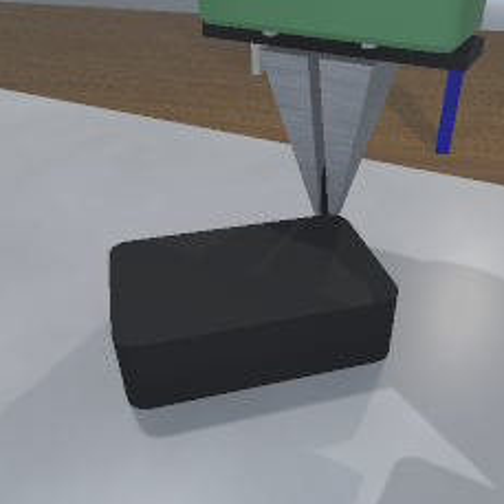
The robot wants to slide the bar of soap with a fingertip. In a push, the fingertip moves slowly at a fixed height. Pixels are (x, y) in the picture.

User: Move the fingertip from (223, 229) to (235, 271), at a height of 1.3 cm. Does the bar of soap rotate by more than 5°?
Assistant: No.
